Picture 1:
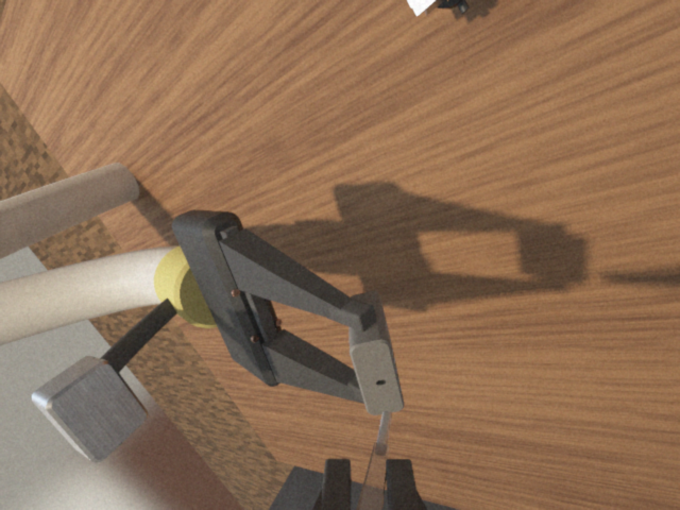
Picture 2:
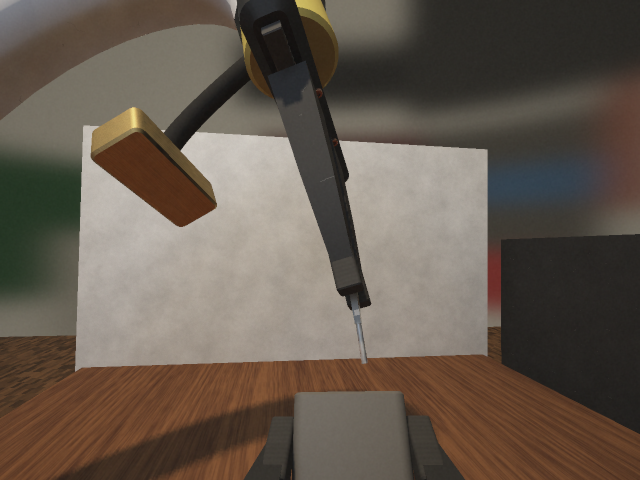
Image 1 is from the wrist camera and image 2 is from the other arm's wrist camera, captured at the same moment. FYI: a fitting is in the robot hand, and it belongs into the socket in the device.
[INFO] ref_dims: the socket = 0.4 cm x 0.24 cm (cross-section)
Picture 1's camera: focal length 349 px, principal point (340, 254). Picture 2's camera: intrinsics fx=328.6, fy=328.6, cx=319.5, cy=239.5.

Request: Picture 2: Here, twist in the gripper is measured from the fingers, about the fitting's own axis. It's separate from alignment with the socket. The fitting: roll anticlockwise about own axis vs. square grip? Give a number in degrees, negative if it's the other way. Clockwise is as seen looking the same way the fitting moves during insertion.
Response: 2
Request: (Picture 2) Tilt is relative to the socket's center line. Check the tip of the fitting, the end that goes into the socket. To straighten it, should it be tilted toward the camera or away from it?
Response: Toward the camera
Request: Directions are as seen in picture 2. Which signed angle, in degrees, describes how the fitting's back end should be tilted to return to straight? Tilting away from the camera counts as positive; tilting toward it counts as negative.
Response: +14°
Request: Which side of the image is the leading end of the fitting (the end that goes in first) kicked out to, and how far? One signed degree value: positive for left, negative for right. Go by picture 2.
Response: -6°
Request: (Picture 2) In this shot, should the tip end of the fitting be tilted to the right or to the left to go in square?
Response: It should be tilted to the left.
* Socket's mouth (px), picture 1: (380, 382)
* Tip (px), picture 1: (387, 413)
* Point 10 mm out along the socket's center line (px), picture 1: (383, 402)
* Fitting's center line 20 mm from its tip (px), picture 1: (379, 460)
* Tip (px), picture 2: (364, 363)
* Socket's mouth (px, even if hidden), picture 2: (351, 394)
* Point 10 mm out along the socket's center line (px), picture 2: (349, 364)
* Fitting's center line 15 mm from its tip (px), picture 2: (358, 321)
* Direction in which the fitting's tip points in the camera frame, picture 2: [0.13, 0.95, -0.30]
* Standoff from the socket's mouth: 10.3 mm
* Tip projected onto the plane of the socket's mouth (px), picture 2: (366, 393)
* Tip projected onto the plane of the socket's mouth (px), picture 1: (384, 392)
